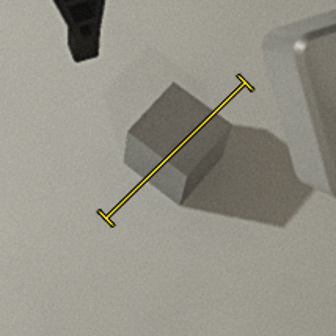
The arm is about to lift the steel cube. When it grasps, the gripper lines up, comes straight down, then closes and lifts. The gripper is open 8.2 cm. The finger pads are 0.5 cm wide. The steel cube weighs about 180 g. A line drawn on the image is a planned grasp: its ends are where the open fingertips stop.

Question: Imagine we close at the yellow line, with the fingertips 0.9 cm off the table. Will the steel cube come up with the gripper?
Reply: Yes
